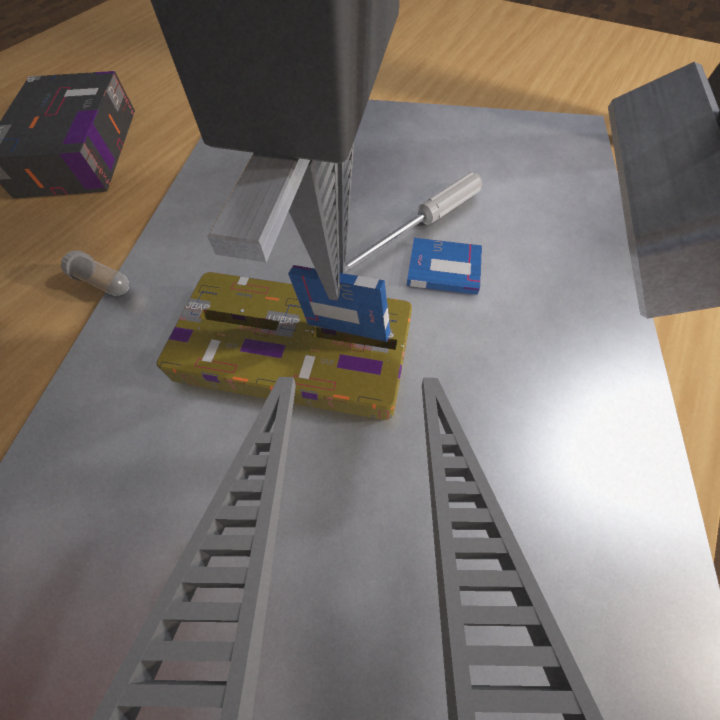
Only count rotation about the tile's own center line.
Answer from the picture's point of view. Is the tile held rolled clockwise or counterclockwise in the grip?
Clockwise
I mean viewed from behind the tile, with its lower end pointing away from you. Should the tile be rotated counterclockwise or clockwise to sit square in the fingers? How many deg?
8° counterclockwise
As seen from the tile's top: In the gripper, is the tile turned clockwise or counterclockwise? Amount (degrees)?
8° clockwise
